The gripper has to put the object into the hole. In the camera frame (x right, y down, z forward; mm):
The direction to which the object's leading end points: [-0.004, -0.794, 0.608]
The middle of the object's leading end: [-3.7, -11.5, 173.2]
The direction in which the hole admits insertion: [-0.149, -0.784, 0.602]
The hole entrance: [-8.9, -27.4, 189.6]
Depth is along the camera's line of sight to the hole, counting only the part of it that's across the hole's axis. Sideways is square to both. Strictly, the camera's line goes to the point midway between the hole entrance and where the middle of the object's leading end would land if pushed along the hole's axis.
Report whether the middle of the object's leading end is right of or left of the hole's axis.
right
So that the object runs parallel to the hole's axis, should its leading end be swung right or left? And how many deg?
left, 8.3°
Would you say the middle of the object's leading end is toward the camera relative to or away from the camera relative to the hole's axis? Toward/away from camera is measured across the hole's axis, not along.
toward
